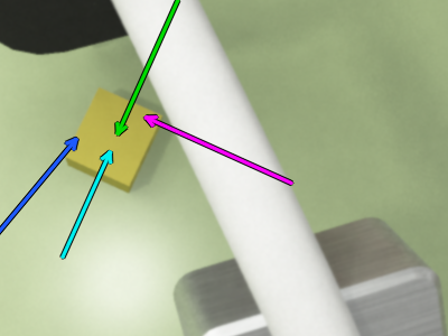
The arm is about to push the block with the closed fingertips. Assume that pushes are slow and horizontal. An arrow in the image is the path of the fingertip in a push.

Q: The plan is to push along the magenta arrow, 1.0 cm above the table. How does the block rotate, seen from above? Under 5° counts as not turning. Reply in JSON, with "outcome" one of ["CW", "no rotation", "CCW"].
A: {"outcome": "CCW"}
